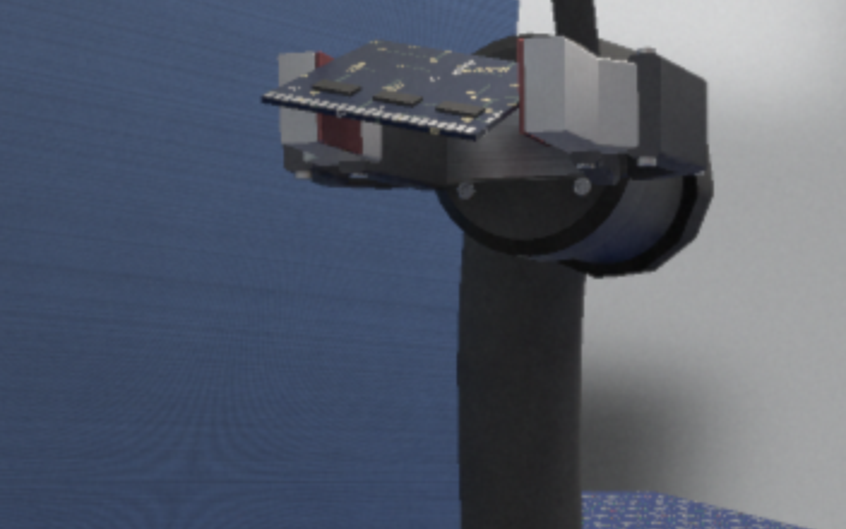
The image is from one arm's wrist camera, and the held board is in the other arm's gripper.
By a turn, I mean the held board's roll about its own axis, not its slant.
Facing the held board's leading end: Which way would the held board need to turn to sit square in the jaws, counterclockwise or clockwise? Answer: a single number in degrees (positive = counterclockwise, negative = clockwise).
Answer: +12

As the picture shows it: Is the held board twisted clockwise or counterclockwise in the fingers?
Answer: Clockwise
